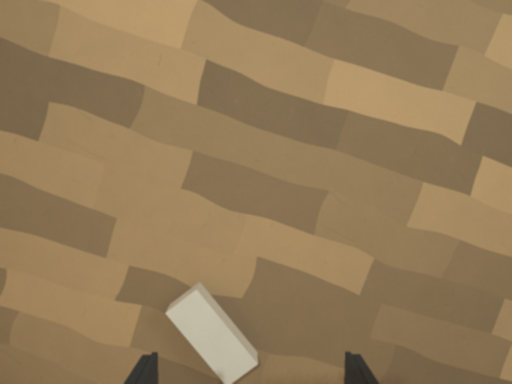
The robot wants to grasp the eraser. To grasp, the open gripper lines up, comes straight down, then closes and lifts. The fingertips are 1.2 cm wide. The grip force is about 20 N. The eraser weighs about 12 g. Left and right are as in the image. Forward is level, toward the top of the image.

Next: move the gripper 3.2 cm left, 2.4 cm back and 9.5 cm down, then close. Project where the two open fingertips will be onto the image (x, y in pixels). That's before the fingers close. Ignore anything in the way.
(147, 310) and (246, 310)

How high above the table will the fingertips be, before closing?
0.5 cm

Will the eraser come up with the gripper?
Yes.

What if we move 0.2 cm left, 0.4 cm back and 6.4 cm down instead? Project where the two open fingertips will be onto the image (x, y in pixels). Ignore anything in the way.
(189, 299) and (306, 299)

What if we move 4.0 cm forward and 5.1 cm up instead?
(61, 328) and (435, 327)

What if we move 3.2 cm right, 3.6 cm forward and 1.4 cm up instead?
(266, 270) and (486, 270)

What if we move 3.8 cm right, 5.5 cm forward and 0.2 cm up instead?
(286, 191) and (483, 192)

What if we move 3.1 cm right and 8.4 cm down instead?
(256, 276) and (361, 276)

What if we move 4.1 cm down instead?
(184, 311) and (319, 311)
